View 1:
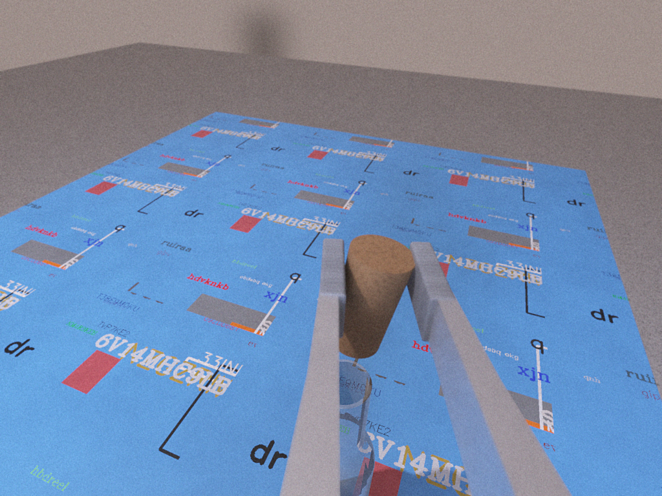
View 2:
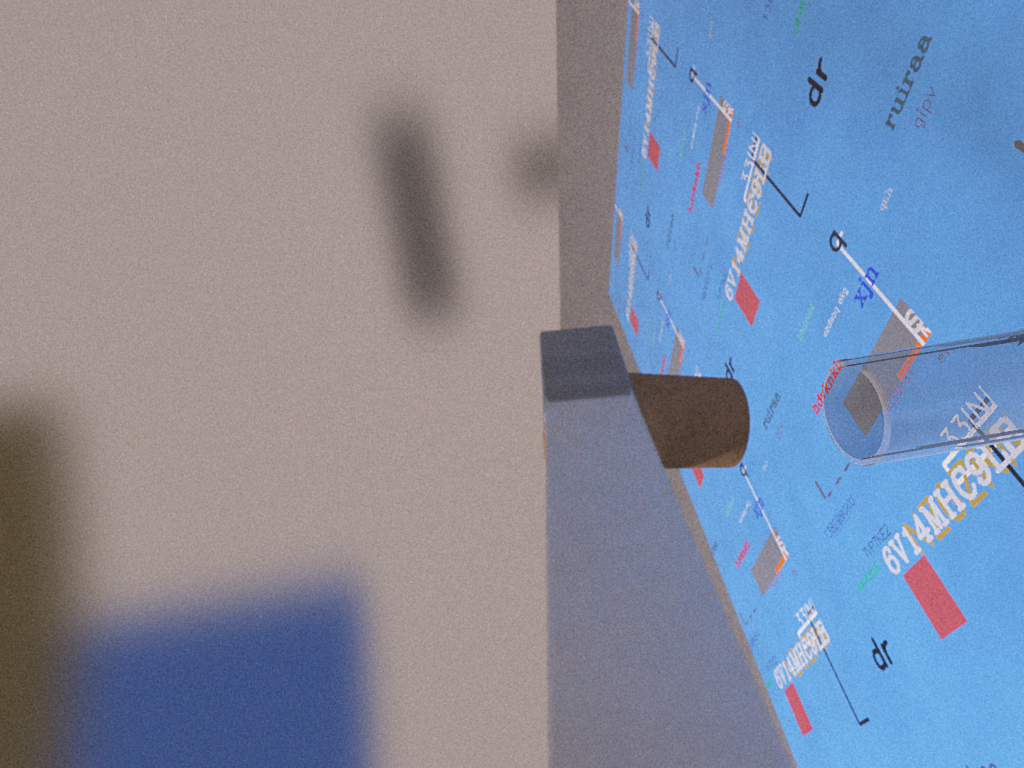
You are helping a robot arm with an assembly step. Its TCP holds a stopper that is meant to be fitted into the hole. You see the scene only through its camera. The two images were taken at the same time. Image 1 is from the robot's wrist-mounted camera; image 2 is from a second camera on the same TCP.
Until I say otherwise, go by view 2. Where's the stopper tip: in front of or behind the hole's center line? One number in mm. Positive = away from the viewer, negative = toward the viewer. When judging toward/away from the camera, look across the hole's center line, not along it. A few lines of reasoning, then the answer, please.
View 2: leading end at [729, 422], hole at [851, 412]
View 1: leading end at [354, 338], hole at [343, 382]
Let g be the gap along the axis, d the offset away from view 2's camera, and s the offset downward in view 2
s ≈ -2.3 mm
In view 2 it looks 24.0 mm out along the axis: 0.85 g + 0.52 d = 24.0
In view 1 it looks 2.8 mm across the axis (right is positive): -0.65 d - 0.76 s = 2.8
Solving: g = 29.2 mm, d = -1.6 mm
=> -1.6

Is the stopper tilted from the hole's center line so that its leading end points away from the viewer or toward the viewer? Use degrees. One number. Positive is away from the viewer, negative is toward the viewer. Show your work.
Leading end at [729, 422]
10 mm back along its center line: [685, 421]
If it were straight, that would be at [685, 429]
The difference has a component of 0.7 px toward the viewer
At about 1.42 px/mm, that's 0.7 / 1.42 = 0.5 mm
Its back end leans asin(0.5 / 10) = 3° that way, so its leading end points away from the viewer
=> +3

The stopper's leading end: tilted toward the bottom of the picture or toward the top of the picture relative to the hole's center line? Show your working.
Leading end at [729, 422]
10 mm back along its center line: [685, 421]
If it were straight, that would be at [685, 429]
The difference has a component of 7.9 px toward the top of the picture
At about 4.48 px/mm, that's 7.9 / 4.48 = 1.8 mm
Its back end leans asin(1.8 / 10) = 10° that way, so its leading end points toward the bottom of the picture
=> Down
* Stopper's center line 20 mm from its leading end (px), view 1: [367, 299]
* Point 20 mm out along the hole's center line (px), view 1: [346, 352]
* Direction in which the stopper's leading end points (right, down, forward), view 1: [-0.19, 0.82, 0.55]
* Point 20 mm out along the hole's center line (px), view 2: [767, 426]
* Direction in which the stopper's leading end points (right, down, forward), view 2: [1.00, 0.02, 0.06]
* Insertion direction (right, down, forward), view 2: [0.99, -0.16, 0.04]
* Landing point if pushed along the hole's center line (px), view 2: [853, 402]
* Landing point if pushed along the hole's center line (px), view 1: [350, 382]

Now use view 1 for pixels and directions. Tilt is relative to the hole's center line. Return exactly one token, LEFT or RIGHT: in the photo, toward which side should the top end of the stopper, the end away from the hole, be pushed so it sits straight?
LEFT

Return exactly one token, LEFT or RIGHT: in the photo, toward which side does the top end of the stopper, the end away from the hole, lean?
RIGHT
